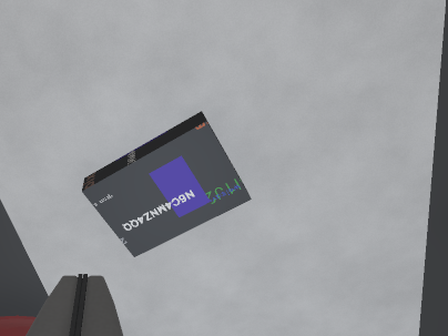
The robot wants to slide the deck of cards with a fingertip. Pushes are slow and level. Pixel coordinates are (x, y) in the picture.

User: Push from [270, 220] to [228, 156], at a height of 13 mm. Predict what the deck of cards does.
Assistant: It slides, and turns counterclockwise by about 30° (seen from above).

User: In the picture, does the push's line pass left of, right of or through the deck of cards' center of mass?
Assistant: Right of it

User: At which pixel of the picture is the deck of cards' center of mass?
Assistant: [166, 188]
